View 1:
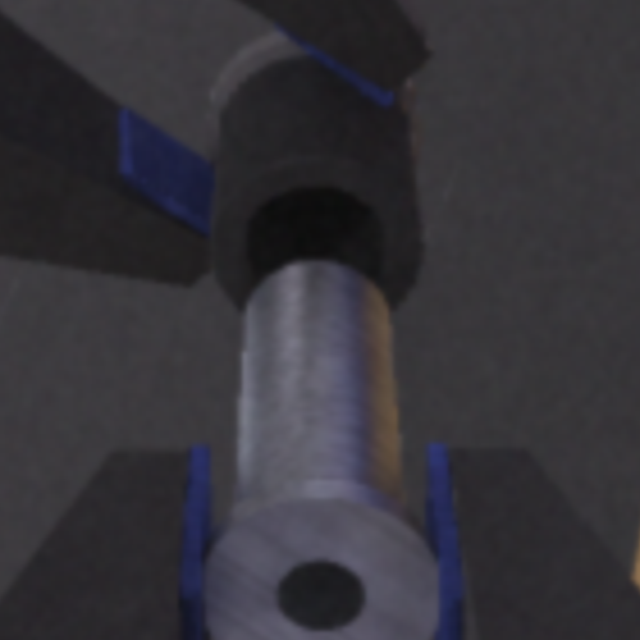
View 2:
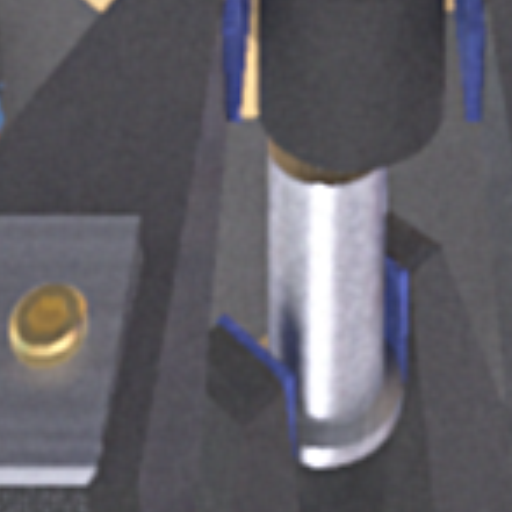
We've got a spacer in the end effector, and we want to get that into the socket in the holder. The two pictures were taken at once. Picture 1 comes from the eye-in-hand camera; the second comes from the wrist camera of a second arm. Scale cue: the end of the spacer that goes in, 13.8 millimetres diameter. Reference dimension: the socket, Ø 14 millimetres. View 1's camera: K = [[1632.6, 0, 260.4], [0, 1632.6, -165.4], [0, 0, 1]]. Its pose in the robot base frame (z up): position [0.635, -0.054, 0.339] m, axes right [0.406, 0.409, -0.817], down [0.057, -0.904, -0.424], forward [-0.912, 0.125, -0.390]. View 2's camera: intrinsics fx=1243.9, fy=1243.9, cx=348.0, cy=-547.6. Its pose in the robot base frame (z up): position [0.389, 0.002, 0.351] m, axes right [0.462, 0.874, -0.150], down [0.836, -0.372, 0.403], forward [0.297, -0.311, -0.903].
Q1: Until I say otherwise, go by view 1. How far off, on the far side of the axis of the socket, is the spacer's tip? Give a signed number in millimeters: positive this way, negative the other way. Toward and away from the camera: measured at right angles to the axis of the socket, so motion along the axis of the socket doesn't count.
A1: +3.4
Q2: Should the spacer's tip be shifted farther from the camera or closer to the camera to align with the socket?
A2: Closer
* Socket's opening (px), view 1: (316, 251)
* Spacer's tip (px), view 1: (317, 322)
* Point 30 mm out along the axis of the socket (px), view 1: (321, 464)
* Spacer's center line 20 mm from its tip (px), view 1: (319, 469)
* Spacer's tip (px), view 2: (327, 142)
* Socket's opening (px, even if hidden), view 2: (350, 105)
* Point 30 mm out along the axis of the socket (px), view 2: (347, 332)
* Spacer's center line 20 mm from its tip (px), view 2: (325, 292)
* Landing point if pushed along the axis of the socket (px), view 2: (328, 91)
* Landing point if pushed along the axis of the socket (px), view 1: (316, 281)
